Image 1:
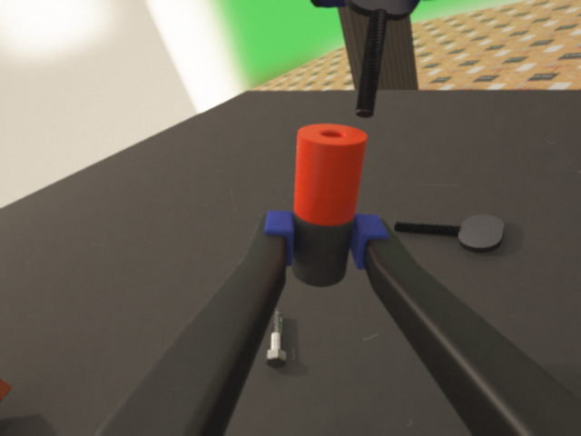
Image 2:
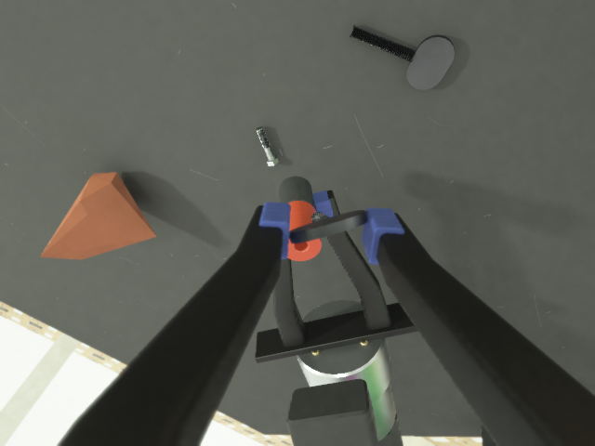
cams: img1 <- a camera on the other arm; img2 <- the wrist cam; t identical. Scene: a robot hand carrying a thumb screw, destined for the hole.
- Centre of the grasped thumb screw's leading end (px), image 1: (364, 114)
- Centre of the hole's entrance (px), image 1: (332, 133)
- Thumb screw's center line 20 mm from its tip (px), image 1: (373, 53)
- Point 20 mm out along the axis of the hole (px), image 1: (340, 53)
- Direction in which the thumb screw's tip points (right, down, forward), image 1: [-0.15, 0.99, -0.05]
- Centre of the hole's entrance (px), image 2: (301, 246)
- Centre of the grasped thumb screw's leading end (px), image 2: (317, 218)
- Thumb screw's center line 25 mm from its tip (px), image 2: (322, 222)
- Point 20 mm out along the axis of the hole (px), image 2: (304, 278)
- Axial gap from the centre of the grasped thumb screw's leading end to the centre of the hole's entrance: 2 mm
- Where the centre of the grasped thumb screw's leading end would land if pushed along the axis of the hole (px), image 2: (317, 215)
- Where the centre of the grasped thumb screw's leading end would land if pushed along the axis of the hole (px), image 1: (363, 120)

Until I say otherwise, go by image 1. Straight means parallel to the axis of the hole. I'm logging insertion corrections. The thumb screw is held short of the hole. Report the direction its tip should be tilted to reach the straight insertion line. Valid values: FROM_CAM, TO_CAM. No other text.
FROM_CAM

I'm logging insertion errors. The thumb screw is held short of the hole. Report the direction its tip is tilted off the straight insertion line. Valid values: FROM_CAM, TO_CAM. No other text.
TO_CAM

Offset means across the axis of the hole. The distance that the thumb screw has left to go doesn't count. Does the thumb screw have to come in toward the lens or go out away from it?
in

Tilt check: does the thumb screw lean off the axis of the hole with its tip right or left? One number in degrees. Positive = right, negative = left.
-1
